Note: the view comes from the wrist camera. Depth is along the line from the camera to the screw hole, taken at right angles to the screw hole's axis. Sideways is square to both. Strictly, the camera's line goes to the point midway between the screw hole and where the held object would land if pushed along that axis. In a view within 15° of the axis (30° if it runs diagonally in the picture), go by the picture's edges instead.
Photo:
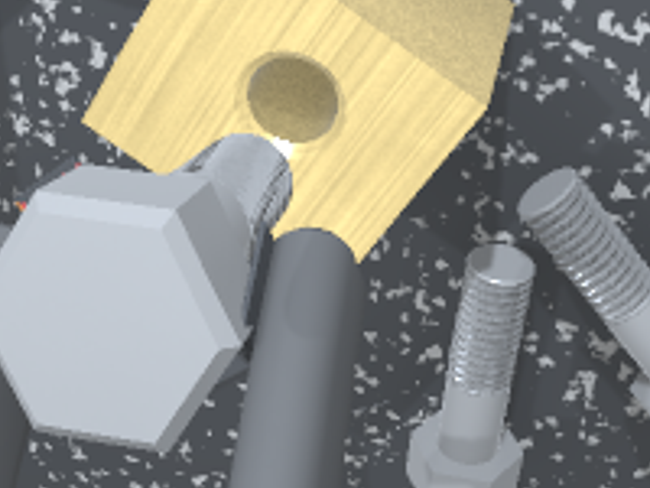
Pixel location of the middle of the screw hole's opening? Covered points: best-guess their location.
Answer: (289, 105)
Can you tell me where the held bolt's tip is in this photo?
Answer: (245, 181)
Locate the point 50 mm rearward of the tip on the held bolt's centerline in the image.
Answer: (155, 270)
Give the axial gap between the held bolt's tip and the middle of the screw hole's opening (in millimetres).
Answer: 26.8 mm
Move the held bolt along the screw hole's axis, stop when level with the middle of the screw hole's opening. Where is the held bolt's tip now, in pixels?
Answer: (289, 105)
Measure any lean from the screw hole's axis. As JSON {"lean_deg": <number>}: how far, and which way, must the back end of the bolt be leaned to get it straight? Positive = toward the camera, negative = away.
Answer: {"lean_deg": -18.6}
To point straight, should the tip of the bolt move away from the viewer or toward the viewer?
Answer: toward
